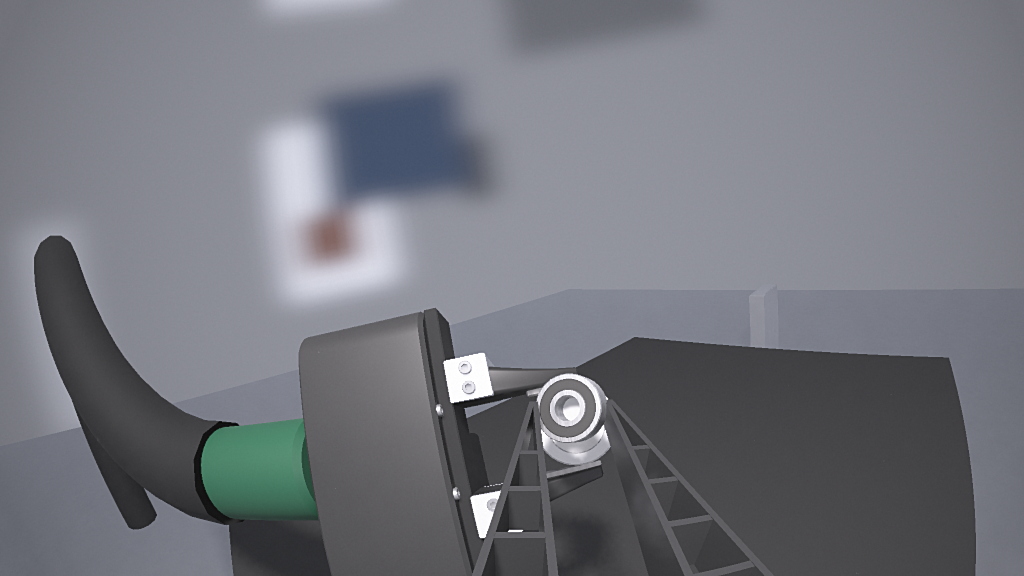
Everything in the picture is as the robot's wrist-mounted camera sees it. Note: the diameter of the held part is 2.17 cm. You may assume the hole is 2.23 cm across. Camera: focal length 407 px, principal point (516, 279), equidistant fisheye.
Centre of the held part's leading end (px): (575, 409)
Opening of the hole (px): (576, 425)
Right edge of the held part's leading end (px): (607, 407)
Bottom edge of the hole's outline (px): (576, 453)
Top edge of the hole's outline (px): (575, 396)
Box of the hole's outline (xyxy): [547, 396, 605, 453]
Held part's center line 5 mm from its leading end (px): (569, 408)
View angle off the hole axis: 0°
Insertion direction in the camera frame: [0.15, 0.35, 0.92]
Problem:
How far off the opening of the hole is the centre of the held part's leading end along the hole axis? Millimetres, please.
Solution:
Unclear from nearly end-on: roughly 11 to 27 mm. A side view would settle it.
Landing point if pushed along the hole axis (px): (575, 411)
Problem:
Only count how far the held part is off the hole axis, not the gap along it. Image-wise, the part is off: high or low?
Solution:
High
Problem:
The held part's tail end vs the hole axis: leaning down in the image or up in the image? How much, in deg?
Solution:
Up, 1°
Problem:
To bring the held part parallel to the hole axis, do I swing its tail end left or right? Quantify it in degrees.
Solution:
Right, 18°
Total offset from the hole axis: 5.2 mm
